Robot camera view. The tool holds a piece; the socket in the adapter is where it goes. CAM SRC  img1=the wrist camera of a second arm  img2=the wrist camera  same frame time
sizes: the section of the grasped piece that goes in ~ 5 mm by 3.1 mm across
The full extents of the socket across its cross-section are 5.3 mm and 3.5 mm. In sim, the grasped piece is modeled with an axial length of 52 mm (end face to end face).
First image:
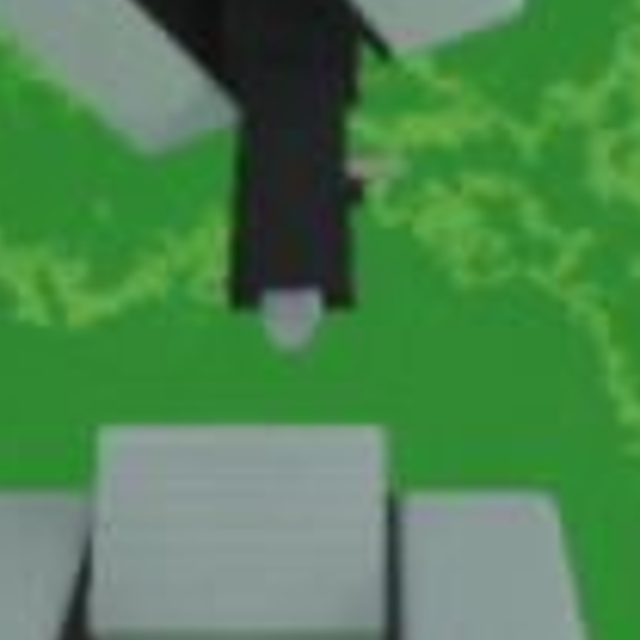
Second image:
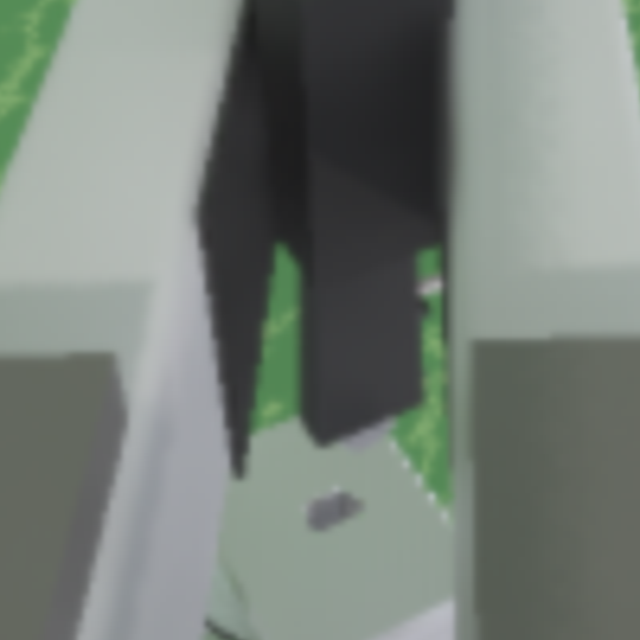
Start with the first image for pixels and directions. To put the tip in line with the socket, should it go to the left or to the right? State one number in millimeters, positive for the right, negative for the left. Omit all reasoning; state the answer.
-1.5
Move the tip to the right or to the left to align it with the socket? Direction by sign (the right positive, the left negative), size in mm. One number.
-1.5
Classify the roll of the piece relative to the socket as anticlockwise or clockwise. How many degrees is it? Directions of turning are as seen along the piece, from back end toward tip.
Hard to tell from this view: probably between 24° clockwise and 10° anticlockwise. A closer look or another angle would help.
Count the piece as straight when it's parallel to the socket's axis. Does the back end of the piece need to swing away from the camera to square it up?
Yes
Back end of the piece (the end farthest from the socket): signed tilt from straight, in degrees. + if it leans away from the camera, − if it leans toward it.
-3°
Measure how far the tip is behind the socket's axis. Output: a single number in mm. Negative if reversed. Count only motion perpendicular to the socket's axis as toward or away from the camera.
-4.0
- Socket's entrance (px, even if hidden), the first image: (269,499)
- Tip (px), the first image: (290,351)
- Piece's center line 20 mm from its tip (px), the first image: (293,133)
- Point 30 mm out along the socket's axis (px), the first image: (275,182)
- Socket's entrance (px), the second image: (331,508)
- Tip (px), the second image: (362,442)
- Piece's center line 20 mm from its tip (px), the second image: (359,280)
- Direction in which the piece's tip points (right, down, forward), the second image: [-0.04, 0.80, 0.60]
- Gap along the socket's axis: 11.6 mm
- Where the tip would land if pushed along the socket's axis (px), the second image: (367,529)
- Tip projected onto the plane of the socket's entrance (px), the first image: (288,481)
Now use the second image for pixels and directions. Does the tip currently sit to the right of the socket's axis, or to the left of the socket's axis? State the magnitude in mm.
3.2 mm right
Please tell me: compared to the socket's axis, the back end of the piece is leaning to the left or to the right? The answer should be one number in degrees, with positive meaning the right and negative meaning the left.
1
